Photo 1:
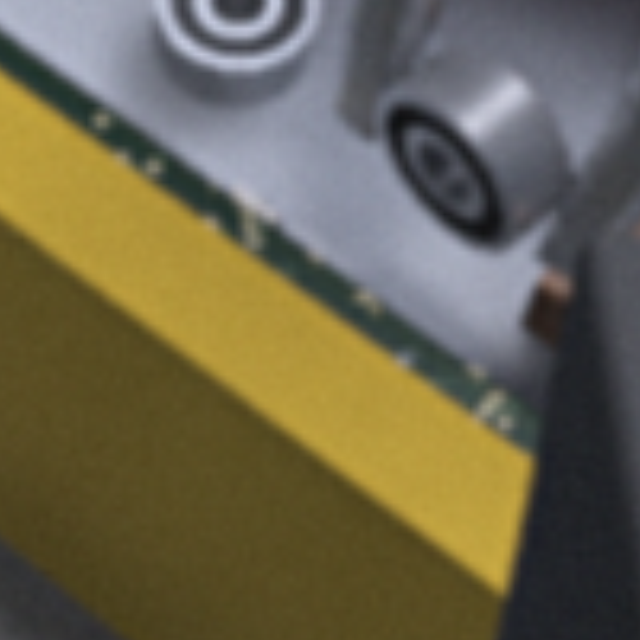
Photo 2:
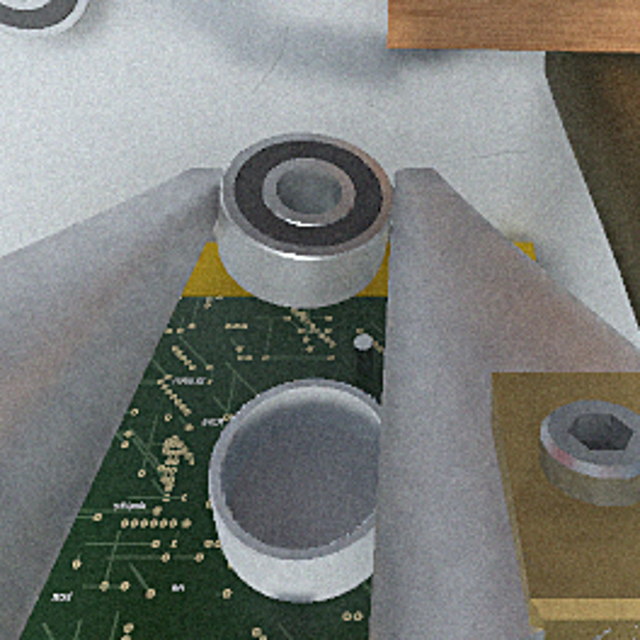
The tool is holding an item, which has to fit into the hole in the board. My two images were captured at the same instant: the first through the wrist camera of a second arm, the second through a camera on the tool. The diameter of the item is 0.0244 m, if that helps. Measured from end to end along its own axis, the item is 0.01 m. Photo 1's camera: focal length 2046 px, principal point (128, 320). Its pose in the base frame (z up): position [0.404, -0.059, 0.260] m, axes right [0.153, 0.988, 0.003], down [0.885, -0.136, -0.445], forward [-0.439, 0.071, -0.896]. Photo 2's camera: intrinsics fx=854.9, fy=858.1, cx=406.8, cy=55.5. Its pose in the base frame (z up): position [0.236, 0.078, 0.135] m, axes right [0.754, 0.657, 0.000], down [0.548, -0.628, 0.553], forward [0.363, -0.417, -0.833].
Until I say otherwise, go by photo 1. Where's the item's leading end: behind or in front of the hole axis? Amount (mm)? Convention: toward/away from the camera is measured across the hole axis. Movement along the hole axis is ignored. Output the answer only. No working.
Behind, 15.1 mm
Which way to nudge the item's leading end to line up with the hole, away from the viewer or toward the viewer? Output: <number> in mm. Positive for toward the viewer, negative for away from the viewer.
+15.1
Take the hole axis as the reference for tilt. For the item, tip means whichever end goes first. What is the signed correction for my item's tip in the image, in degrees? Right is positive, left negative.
8.8°
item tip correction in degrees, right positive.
8.8
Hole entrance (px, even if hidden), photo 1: (297, 288)
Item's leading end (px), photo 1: (443, 173)
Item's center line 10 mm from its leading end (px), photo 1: (502, 126)
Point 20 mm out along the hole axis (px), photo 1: (406, 168)
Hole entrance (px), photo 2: (306, 461)
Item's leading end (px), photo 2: (302, 238)
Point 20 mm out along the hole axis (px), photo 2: (297, 378)
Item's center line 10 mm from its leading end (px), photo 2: (309, 190)
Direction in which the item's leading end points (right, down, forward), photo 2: [-0.17, 0.80, 0.58]
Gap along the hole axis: 31.0 mm
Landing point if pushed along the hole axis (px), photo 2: (314, 372)
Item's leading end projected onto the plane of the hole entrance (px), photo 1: (286, 349)
